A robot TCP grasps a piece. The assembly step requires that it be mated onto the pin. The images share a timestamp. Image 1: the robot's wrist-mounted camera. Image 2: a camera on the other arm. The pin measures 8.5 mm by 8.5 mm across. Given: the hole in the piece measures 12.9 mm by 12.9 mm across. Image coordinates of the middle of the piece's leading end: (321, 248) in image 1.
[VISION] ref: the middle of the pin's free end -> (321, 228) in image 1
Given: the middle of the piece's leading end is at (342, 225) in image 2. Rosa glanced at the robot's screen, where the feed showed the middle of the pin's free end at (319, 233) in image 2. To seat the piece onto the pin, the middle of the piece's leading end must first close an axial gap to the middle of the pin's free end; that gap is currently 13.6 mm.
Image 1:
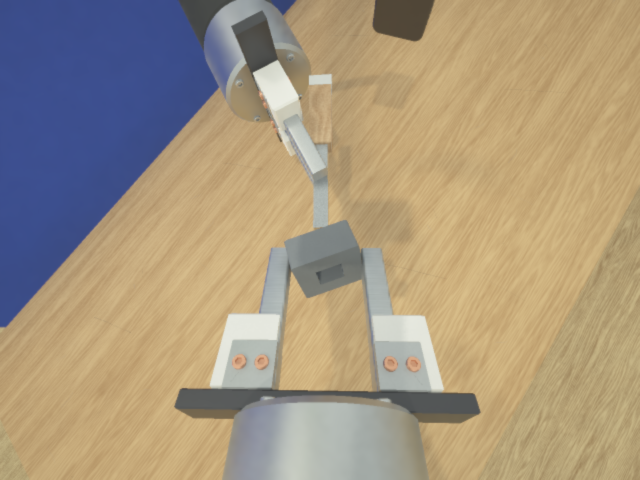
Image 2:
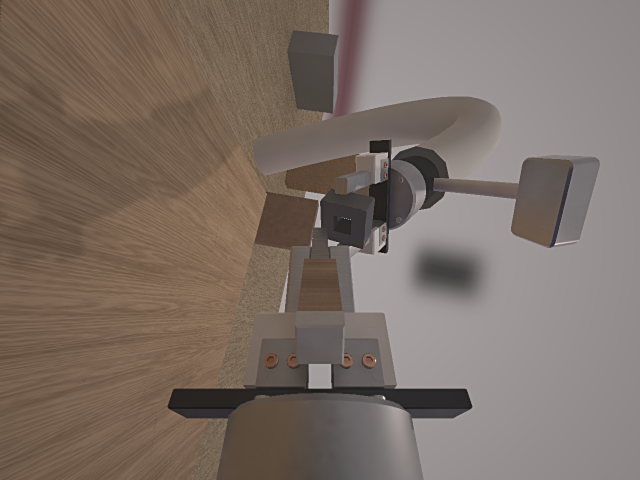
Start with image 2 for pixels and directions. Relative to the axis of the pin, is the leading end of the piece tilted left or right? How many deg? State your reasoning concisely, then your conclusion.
Leading end at (342, 225)
10 mm back along its center line: (347, 217)
If it were straight, that would be at (340, 221)
The difference has a component of 6.8 px right
At about 1.44 px/mm, that's 6.8 / 1.44 = 4.7 mm
Its tail end leans asin(4.7 / 10) = 28° that way, so its leading end points left
So: Left, 28°
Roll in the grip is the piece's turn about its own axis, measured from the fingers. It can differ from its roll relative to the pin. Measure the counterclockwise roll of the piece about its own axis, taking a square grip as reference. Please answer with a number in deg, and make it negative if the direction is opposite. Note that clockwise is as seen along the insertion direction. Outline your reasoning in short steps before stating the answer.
Across its leading end, its midline runs from (320, 219) to (364, 231)
Square in the fingers, that would run from (321, 223) to (364, 227)
So it's rolled about 10° counterclockwise
So: 10
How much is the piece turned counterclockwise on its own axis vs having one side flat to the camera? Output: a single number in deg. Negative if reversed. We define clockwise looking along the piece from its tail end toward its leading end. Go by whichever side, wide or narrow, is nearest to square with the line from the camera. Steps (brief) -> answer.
Across its leading end, its midline runs from (320, 219) to (364, 231)
Square to the camera, that would run from (322, 211) to (361, 239)
So it's rolled about 26° clockwise
So: -26
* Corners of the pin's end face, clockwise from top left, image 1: (313, 227), (328, 227), (328, 230), (314, 230)
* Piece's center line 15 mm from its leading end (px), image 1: (329, 271)
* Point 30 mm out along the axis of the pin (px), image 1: (321, 280)
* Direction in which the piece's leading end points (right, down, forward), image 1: [-0.27, -0.75, 0.60]
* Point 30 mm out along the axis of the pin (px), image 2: (319, 220)
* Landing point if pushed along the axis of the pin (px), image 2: (343, 232)
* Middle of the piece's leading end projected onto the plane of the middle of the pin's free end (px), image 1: (321, 222)
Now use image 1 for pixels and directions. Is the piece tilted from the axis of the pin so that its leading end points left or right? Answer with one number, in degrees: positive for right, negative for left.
-16
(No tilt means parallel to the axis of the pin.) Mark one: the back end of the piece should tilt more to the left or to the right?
left
